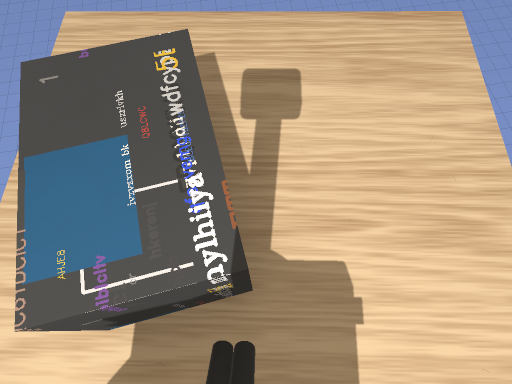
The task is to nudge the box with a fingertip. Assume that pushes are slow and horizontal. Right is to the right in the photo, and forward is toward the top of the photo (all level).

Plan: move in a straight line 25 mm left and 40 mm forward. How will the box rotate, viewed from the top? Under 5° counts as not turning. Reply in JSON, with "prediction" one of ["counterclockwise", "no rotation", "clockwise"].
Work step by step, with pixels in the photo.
The push goes from [233, 351] to [176, 246].
In the photo, it goes mostly up.
The center of mass is at [146, 186]. Projected to the push's height, it's at [142, 181].
The push's line passes through the center of mass.
Pushing up, through the center of mass, slides it with almost no turn.
Answer: {"prediction": "no rotation"}
